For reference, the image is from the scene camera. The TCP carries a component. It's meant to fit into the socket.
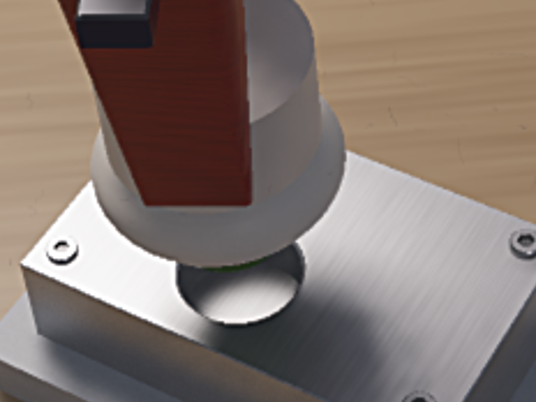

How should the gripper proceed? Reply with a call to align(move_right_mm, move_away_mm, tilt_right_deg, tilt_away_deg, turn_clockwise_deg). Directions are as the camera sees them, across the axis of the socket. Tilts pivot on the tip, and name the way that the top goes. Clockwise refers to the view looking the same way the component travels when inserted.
align(0.8, -0.1, 0, 0, 0)
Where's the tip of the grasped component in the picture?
(229, 230)
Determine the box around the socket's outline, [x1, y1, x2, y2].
[177, 221, 301, 320]
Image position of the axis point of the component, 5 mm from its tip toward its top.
(226, 212)
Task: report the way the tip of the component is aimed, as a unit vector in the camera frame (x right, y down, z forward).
[0.08, 0.72, 0.69]
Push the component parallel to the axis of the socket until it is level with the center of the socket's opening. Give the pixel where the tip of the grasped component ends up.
(235, 270)
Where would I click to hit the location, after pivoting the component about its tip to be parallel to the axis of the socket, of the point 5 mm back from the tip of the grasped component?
(226, 211)
